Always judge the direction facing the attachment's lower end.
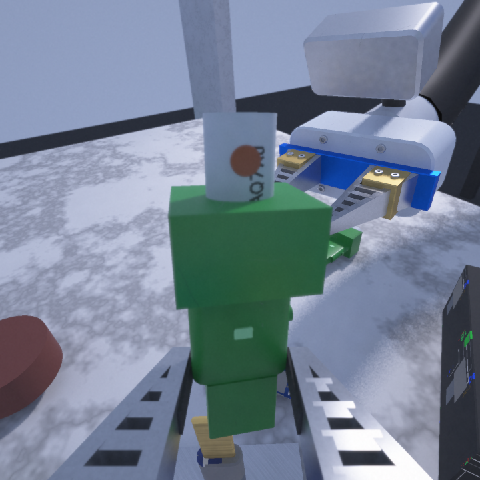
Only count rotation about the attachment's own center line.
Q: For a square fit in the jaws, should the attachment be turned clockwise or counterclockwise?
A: Counterclockwise
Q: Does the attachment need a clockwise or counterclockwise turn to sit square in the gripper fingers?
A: Counterclockwise
